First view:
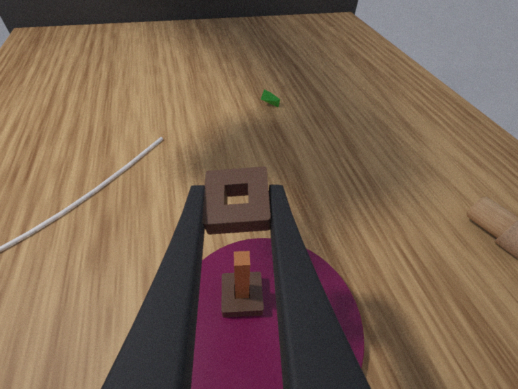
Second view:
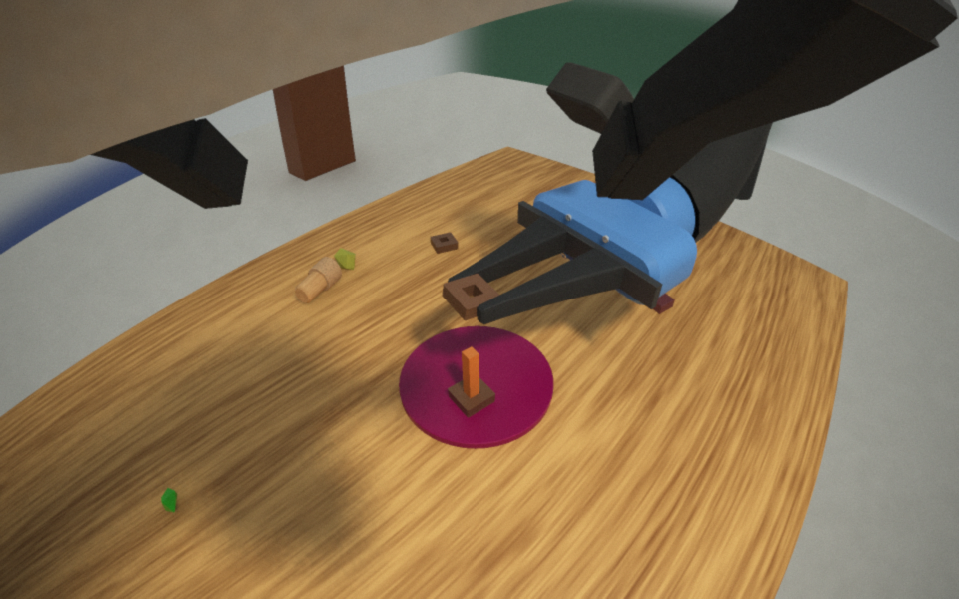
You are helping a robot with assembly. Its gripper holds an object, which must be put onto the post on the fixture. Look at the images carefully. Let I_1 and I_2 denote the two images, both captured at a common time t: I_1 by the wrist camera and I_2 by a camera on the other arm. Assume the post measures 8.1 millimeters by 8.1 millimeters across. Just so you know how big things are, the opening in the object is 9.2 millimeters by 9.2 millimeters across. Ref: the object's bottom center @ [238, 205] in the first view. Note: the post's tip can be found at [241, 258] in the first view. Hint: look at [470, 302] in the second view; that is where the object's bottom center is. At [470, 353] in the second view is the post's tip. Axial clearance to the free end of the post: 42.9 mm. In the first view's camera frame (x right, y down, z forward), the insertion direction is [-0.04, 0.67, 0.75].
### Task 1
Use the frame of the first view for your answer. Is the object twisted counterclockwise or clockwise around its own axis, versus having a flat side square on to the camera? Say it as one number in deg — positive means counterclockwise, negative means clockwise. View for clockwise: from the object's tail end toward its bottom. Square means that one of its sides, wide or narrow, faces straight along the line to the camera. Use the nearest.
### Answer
-10
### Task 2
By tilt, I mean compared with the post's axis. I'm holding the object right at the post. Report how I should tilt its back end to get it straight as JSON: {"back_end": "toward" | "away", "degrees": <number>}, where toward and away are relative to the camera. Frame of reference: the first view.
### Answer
{"back_end": "away", "degrees": 7}
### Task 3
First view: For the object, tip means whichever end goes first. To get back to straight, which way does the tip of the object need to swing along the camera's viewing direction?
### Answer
Toward the camera
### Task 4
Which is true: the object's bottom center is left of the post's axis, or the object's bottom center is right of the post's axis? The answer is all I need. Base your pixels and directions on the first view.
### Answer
left
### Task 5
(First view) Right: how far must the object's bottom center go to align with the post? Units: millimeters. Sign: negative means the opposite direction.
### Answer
1
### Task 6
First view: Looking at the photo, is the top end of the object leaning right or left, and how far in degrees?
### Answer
Left, 6°
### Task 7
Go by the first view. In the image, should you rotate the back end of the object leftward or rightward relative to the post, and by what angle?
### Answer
Rightward, 6°
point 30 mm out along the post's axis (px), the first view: [241, 223]
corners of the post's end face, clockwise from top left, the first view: [233, 251], [249, 250], [250, 265], [234, 265]
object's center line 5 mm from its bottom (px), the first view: [237, 198]
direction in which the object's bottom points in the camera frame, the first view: [0.06, 0.56, 0.83]
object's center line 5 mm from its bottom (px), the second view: [471, 295]
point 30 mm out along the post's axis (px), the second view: [468, 318]
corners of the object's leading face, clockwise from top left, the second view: [440, 295], [475, 284], [500, 308], [464, 321]
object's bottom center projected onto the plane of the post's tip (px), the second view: [471, 353]
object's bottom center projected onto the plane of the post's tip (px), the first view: [239, 259]
